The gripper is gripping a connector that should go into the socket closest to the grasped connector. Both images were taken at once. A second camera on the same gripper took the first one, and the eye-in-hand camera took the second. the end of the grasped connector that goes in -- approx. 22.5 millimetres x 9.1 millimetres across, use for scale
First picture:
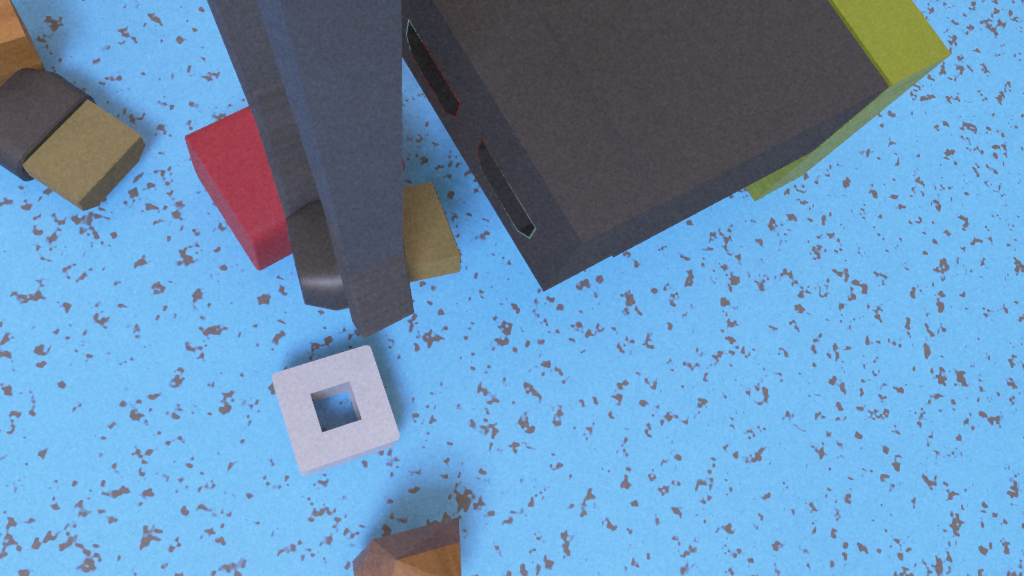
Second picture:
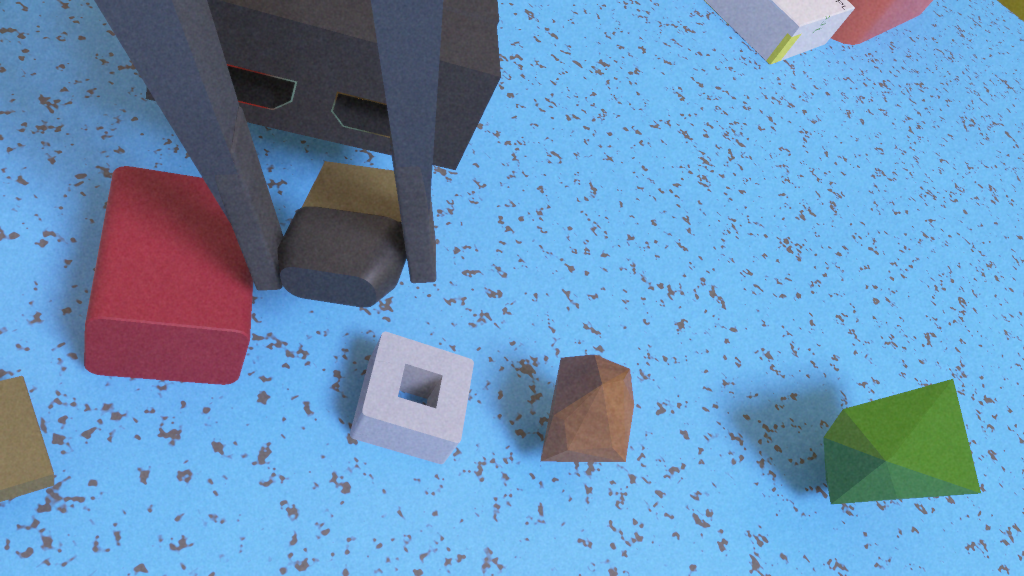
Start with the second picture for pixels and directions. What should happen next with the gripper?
Tilt the connector's back end 15° right and 3° away from the camera, pivoting on its leading end. Twist it 22° clockwise, as seen from its back end. Shift the connector 1 mm right and 7 mm towards the camera. Then slide it straight in.
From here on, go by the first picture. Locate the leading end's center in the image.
(446, 231)
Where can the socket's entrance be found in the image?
(504, 192)
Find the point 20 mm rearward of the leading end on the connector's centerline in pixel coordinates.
(356, 248)
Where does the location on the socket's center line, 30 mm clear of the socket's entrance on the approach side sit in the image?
(383, 250)
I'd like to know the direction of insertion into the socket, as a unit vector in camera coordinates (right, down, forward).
[0.84, -0.44, 0.32]
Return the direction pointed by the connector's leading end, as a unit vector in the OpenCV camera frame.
[0.95, -0.20, 0.26]
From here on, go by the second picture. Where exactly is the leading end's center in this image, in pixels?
(374, 181)
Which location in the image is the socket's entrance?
(381, 119)
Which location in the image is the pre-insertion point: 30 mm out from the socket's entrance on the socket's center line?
(378, 215)
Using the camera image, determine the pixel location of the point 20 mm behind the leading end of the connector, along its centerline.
(348, 242)
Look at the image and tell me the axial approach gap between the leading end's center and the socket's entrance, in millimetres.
14
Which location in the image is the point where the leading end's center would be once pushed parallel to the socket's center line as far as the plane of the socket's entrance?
(376, 139)
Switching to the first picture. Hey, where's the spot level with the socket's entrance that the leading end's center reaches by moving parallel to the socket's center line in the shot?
(499, 205)
